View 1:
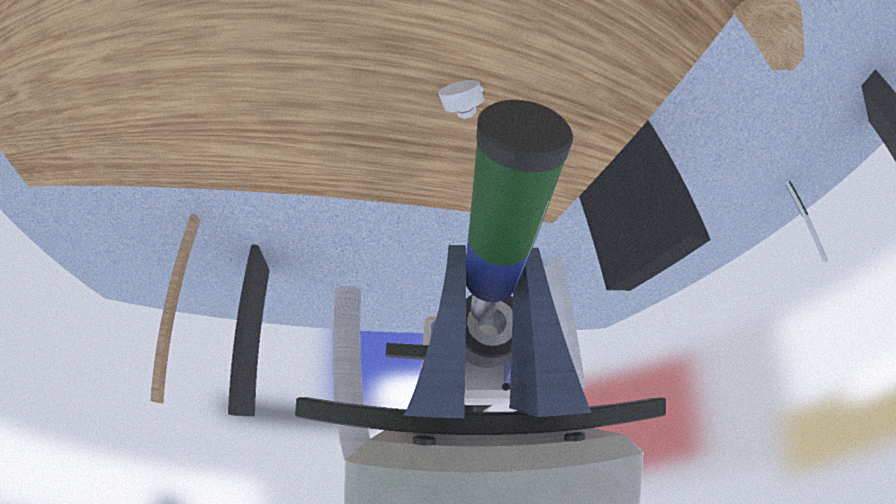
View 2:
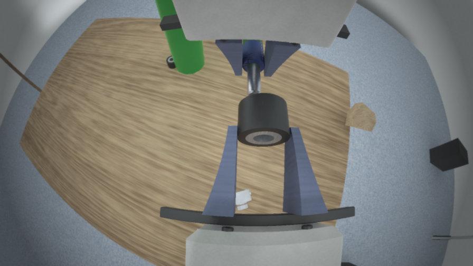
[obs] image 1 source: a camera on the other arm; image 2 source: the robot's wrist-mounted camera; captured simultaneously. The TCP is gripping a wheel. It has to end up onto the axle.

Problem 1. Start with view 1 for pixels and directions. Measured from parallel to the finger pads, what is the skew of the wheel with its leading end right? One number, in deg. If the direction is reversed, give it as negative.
0
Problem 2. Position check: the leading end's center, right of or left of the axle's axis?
right
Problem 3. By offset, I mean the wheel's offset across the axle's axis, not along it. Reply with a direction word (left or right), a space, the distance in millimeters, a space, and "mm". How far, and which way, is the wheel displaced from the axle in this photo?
right 5.0 mm
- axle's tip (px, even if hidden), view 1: (482, 311)
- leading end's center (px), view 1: (492, 321)
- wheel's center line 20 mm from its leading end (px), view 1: (486, 335)
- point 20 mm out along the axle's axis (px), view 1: (477, 328)
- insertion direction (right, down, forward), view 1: [0.01, -0.54, -0.84]
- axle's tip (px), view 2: (254, 95)
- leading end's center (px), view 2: (262, 106)
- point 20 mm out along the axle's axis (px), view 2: (254, 123)
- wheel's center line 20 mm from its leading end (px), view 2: (263, 136)
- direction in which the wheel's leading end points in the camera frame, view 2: [0.04, -0.92, 0.38]
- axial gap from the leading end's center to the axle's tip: 8.7 mm
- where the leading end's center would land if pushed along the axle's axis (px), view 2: (262, 94)
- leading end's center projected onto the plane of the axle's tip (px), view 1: (495, 313)
